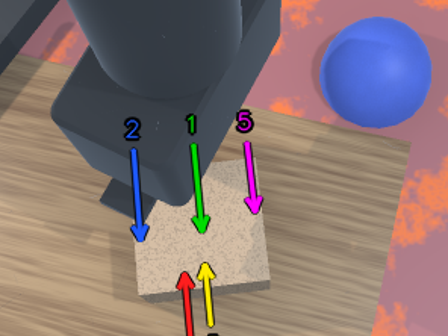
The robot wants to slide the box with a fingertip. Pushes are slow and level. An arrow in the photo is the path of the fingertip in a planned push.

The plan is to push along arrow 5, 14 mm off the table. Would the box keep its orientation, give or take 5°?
No.

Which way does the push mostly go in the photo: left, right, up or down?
down

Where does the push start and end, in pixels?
From (247, 143) to (255, 210)
